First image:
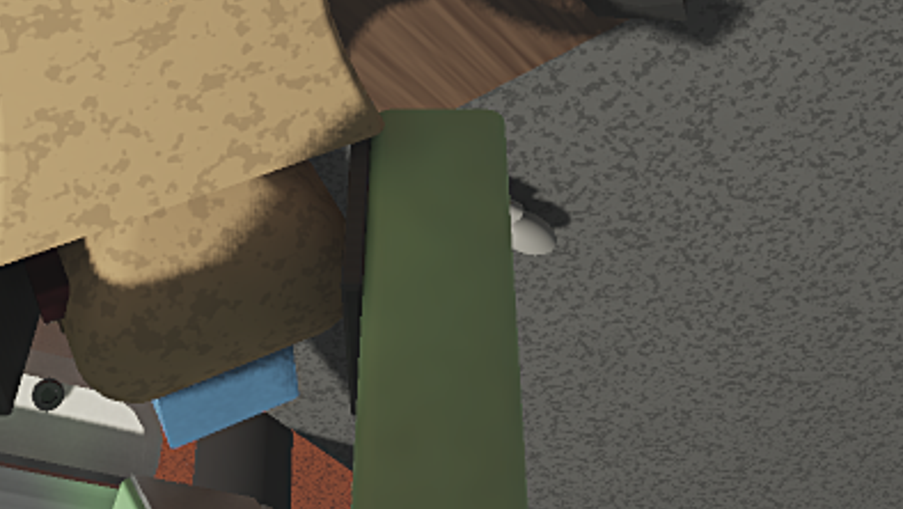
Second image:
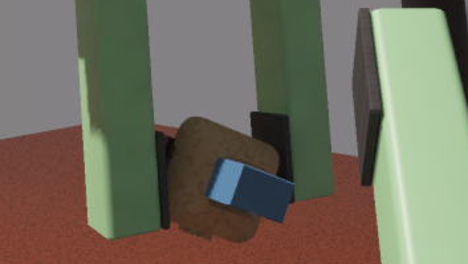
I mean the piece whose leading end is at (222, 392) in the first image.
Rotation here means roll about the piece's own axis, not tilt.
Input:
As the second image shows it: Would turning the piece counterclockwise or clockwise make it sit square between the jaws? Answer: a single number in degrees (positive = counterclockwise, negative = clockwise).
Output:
27
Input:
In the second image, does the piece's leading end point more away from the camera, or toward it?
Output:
Toward
